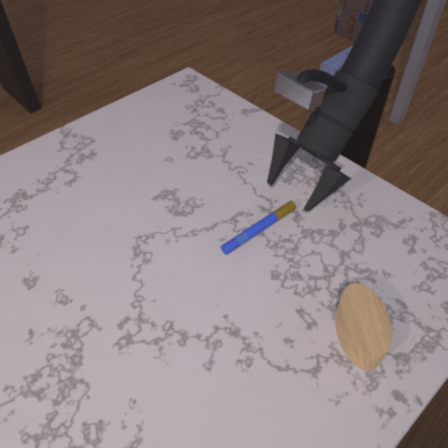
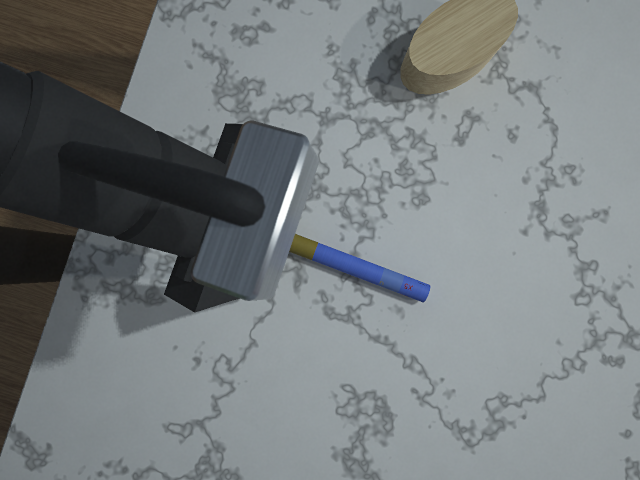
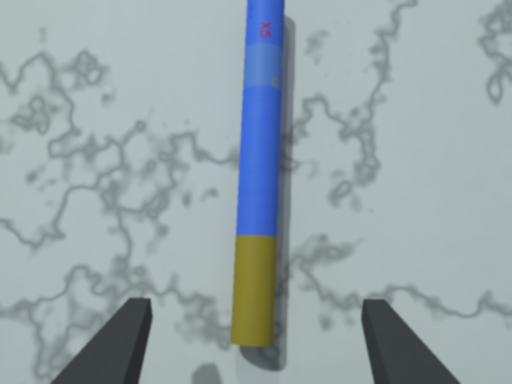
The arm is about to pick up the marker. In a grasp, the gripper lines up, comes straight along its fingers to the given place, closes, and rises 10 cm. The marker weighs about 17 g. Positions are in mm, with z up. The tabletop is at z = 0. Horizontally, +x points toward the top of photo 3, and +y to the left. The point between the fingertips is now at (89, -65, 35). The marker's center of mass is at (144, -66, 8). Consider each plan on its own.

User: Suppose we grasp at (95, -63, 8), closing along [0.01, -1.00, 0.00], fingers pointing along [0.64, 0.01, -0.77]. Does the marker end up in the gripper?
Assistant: Yes

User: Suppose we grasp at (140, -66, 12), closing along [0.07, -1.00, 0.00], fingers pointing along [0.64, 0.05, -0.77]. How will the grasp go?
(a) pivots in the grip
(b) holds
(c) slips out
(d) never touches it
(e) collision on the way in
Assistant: b

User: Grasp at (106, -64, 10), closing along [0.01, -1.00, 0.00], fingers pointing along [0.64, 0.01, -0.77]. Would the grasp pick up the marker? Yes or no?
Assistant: Yes

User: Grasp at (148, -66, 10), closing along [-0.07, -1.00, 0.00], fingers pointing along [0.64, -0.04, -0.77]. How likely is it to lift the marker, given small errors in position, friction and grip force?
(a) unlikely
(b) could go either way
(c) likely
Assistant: c

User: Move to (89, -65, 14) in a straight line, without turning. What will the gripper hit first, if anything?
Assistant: Nothing

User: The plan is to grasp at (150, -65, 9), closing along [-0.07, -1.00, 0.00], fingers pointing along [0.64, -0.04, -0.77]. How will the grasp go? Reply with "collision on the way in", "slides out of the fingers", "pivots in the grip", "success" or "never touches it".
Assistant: success

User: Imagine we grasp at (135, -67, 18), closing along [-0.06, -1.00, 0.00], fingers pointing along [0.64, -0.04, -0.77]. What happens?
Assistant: It slips out as the fingers close.

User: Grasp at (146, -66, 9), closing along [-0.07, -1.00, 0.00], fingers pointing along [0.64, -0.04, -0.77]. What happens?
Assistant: It's held firmly, and lifts cleanly.
